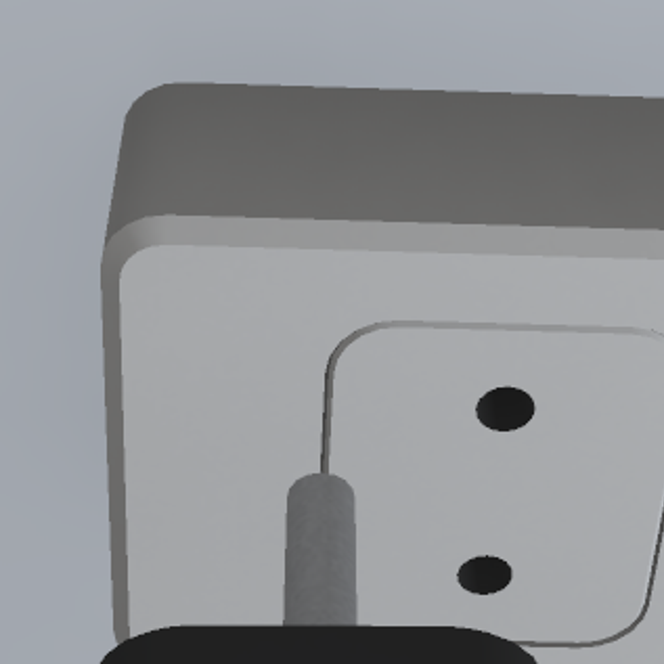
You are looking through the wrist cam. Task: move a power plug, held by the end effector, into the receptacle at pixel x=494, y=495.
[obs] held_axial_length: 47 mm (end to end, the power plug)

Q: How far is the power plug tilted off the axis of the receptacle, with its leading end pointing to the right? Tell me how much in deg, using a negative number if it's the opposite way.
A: +0.3

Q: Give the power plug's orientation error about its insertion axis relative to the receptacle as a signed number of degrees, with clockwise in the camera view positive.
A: -2.1°

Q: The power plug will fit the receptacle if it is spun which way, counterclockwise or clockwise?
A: clockwise

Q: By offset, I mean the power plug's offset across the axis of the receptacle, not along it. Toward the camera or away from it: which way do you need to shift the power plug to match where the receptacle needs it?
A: Away

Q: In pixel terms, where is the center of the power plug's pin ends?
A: [320, 596]

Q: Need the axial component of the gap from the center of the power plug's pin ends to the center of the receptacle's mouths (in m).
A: 0.026

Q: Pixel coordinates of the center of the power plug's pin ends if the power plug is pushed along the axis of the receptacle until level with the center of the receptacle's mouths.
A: [320, 352]

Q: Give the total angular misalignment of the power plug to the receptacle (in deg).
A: 0.4
